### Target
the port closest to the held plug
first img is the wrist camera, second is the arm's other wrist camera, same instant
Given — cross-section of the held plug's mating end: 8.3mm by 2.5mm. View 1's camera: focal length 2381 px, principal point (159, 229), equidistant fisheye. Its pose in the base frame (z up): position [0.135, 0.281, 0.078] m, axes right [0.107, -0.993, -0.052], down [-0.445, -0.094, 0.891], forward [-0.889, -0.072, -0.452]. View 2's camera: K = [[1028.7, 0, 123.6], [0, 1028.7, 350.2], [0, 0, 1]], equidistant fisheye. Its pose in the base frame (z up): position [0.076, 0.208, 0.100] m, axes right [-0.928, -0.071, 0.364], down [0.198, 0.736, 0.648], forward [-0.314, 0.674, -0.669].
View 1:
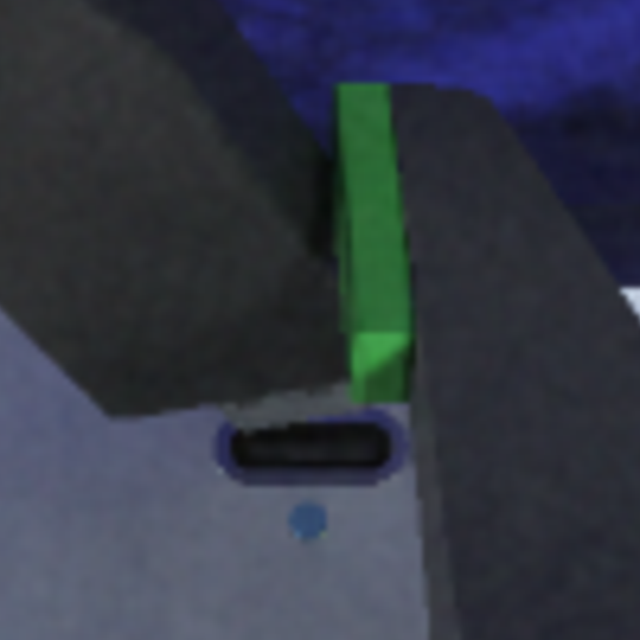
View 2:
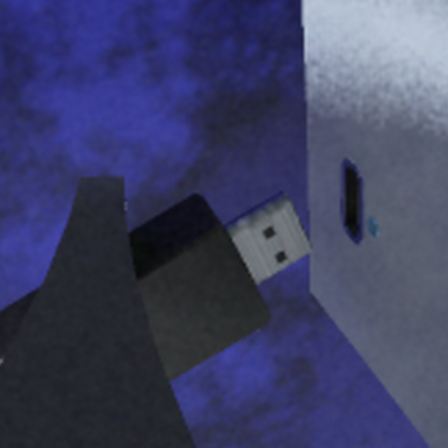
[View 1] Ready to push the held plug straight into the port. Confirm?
Not yet. Tilt the held plug's rear end 17° right and 6° to the near side, pivoting on its tip. Twist it 3° clockwise, as seen from its rear end. Then push it straight in.
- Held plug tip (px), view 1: (306, 400)
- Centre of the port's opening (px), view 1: (310, 447)
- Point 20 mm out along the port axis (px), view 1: (285, 281)
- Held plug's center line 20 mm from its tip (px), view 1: (143, 208)
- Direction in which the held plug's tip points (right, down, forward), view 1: [0.40, 0.47, 0.78]
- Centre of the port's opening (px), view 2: (352, 202)
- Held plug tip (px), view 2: (298, 220)
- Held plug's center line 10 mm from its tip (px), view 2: (211, 272)
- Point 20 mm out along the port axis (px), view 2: (171, 268)
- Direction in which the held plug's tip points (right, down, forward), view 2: [0.85, -0.51, -0.10]
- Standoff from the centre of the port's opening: 6.2 mm
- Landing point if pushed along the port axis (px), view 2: (352, 201)
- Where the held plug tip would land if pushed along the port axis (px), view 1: (313, 446)

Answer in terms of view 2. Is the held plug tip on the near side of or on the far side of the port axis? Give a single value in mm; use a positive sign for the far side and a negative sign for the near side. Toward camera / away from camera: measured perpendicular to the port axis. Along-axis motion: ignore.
-0.1
